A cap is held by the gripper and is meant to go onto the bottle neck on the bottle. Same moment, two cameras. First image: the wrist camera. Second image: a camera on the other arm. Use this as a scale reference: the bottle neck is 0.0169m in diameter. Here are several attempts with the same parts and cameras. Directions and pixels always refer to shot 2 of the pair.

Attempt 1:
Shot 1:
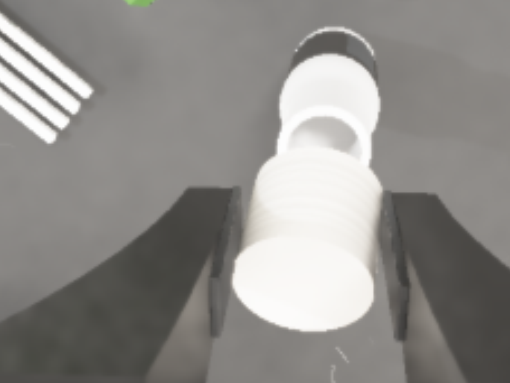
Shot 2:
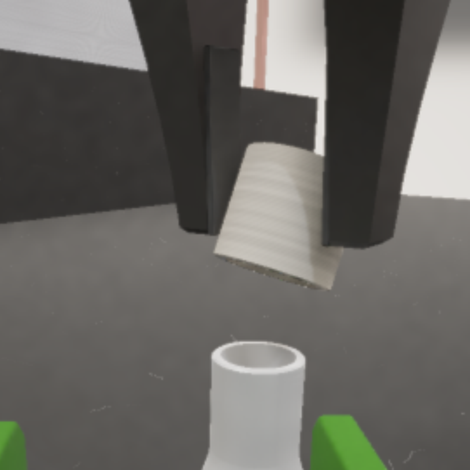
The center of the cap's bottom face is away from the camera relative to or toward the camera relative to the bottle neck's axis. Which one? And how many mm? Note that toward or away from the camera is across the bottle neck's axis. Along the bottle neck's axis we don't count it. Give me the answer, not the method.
away, 2 mm
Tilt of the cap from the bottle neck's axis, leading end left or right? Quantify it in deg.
left, 15 degrees
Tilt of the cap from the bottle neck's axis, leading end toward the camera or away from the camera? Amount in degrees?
toward, 15 degrees
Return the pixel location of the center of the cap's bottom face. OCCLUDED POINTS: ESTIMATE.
x=271, y=273
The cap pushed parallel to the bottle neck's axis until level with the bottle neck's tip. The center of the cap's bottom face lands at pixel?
x=267, y=352

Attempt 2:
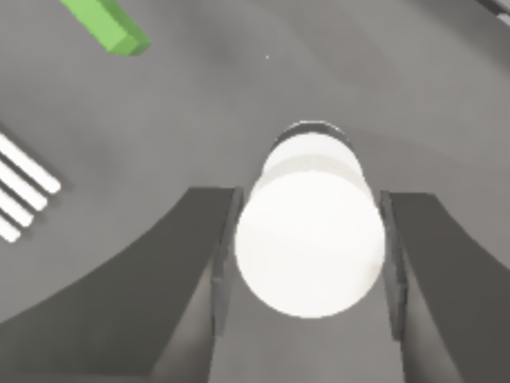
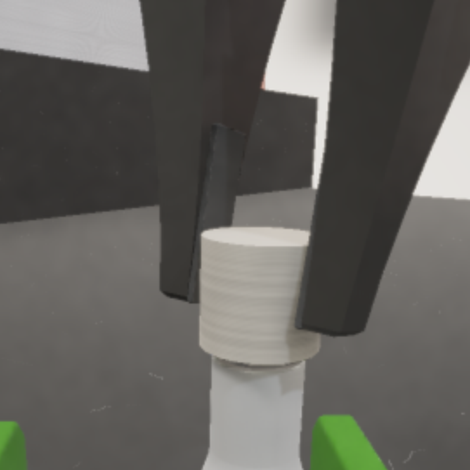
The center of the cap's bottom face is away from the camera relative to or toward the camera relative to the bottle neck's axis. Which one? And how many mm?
0 mm
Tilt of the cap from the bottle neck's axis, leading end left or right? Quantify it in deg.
0 degrees
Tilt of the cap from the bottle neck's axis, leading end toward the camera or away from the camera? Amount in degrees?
0 degrees
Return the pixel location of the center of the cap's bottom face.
x=259, y=345
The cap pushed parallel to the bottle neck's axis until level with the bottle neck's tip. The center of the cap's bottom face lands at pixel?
x=258, y=355

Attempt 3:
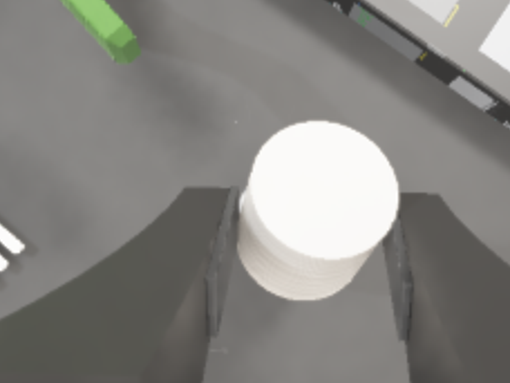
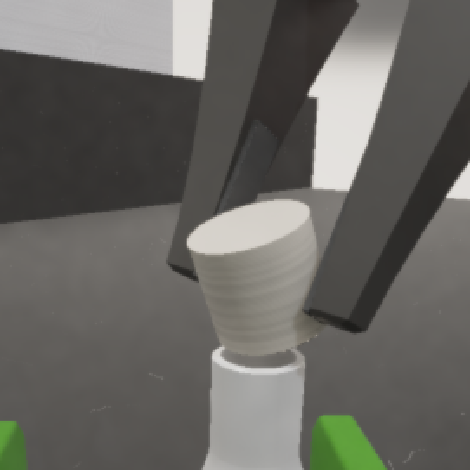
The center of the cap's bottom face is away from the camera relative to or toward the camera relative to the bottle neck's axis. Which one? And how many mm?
away, 4 mm
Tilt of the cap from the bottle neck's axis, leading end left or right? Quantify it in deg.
right, 16 degrees
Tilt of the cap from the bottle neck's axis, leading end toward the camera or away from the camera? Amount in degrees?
away, 13 degrees
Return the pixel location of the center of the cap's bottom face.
x=274, y=323
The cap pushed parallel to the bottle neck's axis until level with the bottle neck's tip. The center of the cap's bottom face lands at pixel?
x=273, y=348

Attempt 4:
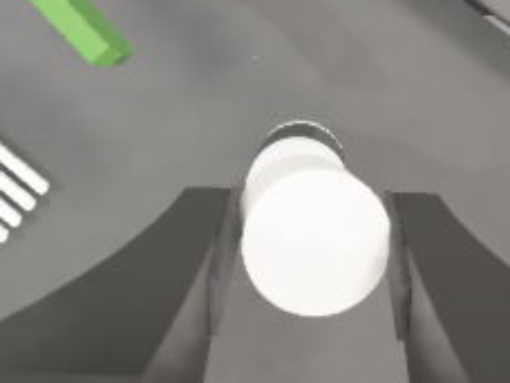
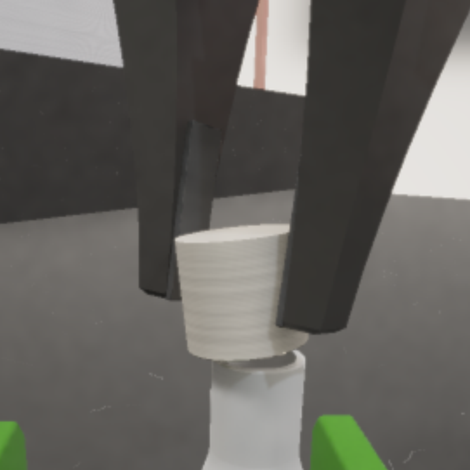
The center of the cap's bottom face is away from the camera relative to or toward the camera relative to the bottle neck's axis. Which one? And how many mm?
toward, 1 mm
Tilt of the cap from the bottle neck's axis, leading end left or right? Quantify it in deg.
right, 8 degrees
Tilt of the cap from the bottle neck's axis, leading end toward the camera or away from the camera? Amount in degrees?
toward, 2 degrees
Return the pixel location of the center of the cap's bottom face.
x=247, y=343
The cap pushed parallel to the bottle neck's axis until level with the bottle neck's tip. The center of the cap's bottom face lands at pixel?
x=247, y=355

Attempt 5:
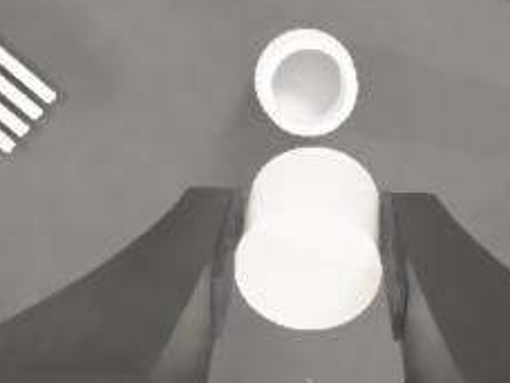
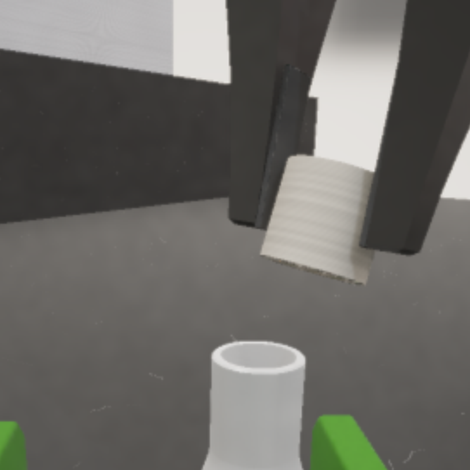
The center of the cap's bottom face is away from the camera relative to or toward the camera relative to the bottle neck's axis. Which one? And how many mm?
away, 16 mm
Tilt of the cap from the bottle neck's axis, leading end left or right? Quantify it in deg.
left, 13 degrees
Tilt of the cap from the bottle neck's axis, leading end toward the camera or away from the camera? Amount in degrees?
toward, 13 degrees
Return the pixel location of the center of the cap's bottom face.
x=311, y=271
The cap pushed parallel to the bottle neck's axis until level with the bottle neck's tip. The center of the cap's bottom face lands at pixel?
x=307, y=332
